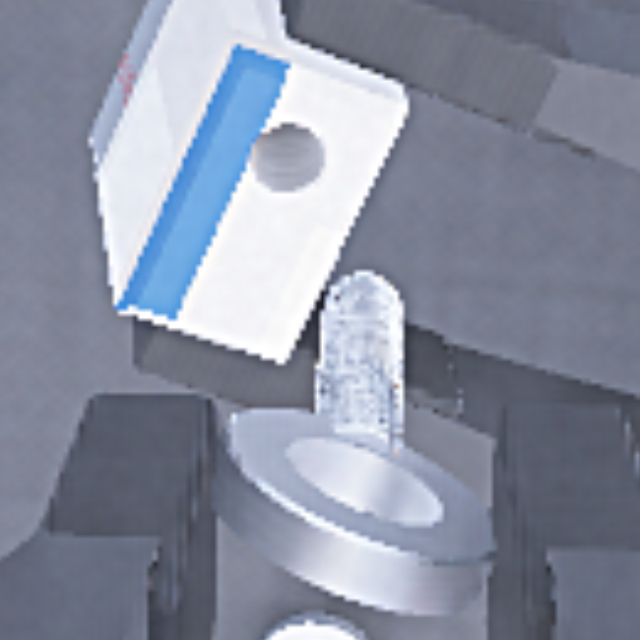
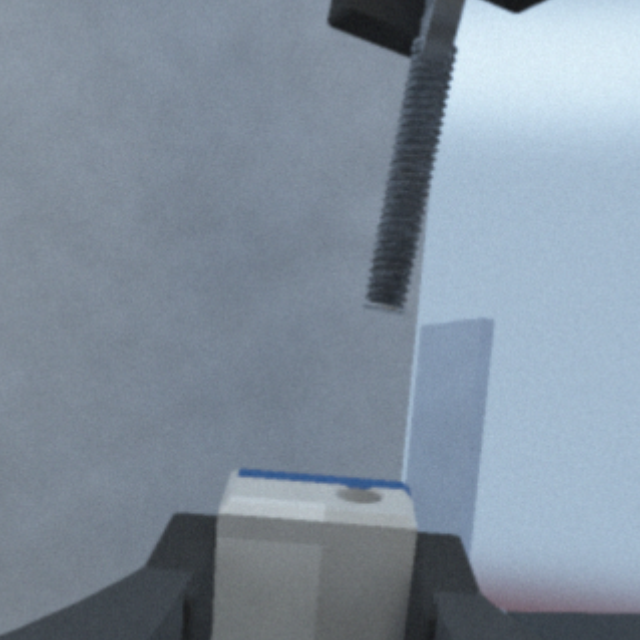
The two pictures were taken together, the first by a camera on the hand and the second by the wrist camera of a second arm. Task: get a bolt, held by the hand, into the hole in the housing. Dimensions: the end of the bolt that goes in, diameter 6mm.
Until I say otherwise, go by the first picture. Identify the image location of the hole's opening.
(288, 160)
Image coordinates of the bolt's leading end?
(362, 308)
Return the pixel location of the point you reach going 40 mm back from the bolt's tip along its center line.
(353, 509)
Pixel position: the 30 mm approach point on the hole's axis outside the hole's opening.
(340, 331)
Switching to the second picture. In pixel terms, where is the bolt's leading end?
(383, 310)
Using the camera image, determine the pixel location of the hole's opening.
(359, 493)
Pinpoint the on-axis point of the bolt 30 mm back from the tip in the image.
(430, 74)
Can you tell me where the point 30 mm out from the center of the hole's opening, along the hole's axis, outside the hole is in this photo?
(379, 280)
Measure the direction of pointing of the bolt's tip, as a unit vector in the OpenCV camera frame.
[-0.19, 0.97, 0.12]
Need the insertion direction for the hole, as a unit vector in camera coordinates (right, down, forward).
[-0.07, 0.93, 0.36]
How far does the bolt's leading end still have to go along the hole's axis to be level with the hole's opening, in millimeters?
26 mm
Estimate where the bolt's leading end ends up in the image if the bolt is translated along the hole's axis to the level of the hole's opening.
(364, 499)
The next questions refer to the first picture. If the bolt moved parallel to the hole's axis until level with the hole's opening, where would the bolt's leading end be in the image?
(313, 160)
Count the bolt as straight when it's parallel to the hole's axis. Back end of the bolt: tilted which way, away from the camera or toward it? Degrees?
Toward the camera, 14°
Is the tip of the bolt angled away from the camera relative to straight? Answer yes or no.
yes
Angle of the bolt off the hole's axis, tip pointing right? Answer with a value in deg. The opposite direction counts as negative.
6
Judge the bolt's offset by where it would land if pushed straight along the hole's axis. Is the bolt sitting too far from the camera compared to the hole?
Yes
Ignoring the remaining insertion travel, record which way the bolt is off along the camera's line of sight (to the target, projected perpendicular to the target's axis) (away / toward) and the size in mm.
Away, 1 mm
